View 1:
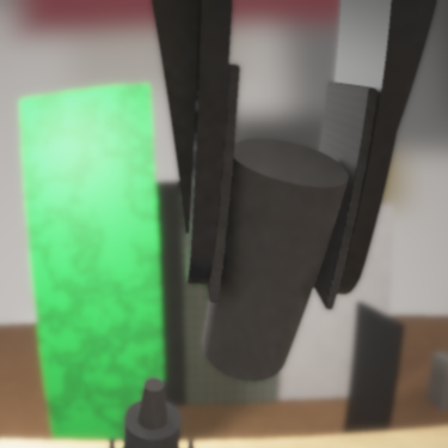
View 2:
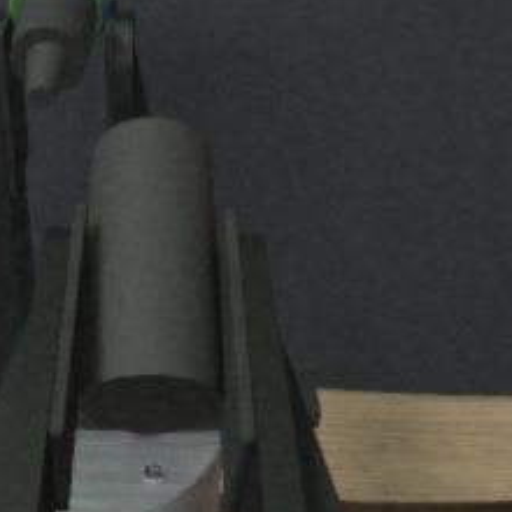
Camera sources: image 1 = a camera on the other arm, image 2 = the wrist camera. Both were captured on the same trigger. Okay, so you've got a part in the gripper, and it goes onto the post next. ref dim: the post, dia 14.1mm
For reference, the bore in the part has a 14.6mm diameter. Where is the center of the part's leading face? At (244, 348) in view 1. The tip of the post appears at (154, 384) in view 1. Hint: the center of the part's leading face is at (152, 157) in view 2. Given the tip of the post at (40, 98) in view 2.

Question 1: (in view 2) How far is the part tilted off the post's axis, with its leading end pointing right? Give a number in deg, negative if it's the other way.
-1

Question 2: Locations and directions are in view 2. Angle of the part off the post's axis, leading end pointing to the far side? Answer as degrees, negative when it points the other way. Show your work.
Leading end at (152, 157)
30 mm back along its center line: (151, 346)
If it were straight, that would be at (149, 325)
The difference has a component of 22.8 px to the far side
At about 5.2 px/mm, that's 22.8 / 5.2 = 4.4 mm
Its tail end leans asin(4.4 / 30) = 8° that way, so its leading end points to the near side
=> -8
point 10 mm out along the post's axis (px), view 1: (155, 346)
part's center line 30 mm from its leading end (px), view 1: (279, 208)
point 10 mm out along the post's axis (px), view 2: (32, 140)
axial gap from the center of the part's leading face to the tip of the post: 11.4 mm
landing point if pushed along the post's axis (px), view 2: (153, 108)
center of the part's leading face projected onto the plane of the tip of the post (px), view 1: (235, 391)

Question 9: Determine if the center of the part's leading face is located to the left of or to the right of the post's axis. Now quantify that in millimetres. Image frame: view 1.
right, 17.0 mm

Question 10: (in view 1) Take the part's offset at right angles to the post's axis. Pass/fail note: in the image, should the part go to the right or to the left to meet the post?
To the left

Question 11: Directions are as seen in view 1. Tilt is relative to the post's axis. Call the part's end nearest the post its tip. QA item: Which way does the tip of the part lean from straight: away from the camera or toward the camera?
The tip leans 8° away from the camera.

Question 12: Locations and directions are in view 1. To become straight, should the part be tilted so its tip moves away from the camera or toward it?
It should be tilted so its tip moves toward the camera.
